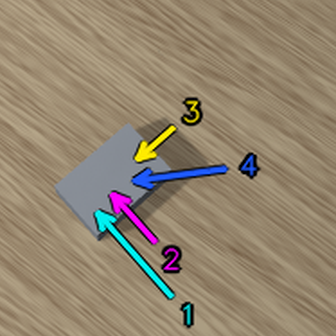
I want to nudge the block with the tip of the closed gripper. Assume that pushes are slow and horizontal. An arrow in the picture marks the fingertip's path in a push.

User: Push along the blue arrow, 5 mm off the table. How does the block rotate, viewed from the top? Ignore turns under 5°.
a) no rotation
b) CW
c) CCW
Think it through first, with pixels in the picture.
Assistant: The push goes from (224, 168) to (135, 180).
In the picture, it goes mostly left.
The center of mass is at (113, 181).
The push's line passes through the center of mass.
Pushing left, through the center of mass, slides it with almost no turn.
Answer: a
